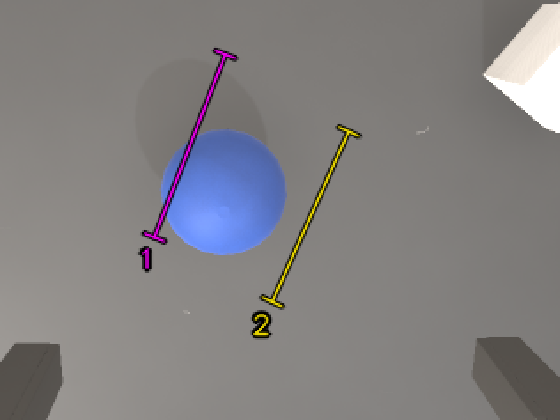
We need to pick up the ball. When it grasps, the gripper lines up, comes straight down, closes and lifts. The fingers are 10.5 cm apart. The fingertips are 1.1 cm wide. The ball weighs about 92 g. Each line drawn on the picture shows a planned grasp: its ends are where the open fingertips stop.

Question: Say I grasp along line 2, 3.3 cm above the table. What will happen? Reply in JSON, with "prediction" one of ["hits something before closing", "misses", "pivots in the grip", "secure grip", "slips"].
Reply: {"prediction": "misses"}
